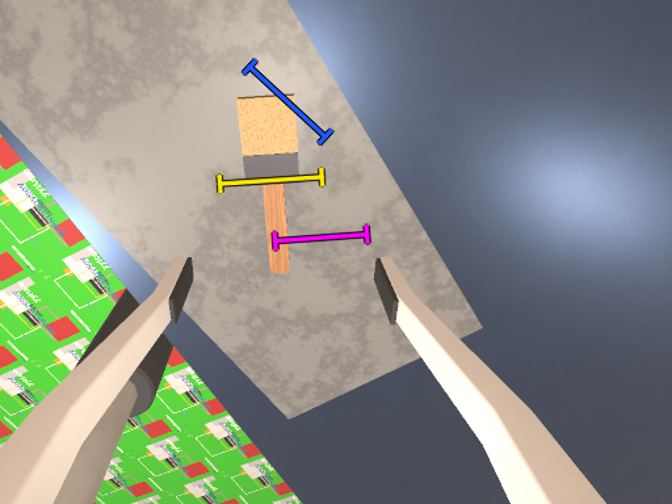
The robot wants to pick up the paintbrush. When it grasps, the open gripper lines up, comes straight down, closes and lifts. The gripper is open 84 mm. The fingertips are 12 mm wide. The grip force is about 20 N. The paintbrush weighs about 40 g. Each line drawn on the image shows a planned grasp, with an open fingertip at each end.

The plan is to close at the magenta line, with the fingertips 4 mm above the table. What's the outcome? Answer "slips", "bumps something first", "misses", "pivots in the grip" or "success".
bumps something first
